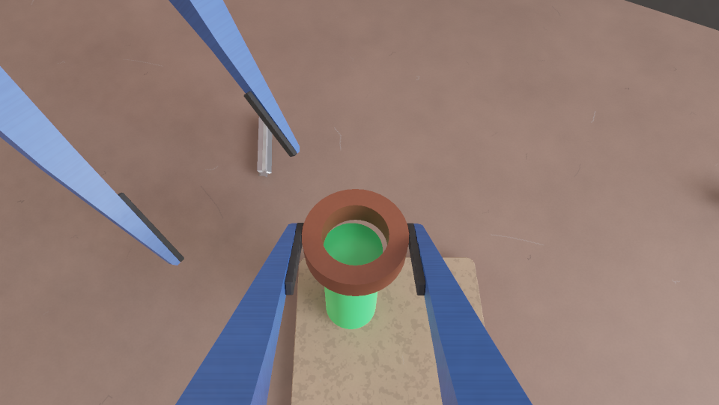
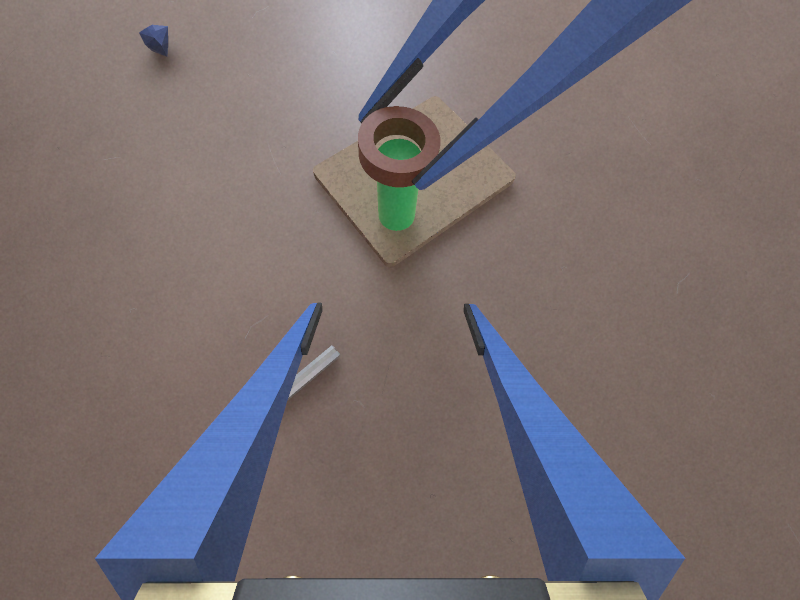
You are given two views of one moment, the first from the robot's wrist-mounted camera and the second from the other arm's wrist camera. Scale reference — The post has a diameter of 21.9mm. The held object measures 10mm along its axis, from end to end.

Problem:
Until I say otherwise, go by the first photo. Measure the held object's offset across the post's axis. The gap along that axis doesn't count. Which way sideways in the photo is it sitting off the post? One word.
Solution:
right
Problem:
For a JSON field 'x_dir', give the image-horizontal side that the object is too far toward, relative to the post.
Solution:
right
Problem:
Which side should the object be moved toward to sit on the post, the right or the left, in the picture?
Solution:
left
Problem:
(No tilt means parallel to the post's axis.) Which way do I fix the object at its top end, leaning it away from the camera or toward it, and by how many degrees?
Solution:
Away from the camera, 3°
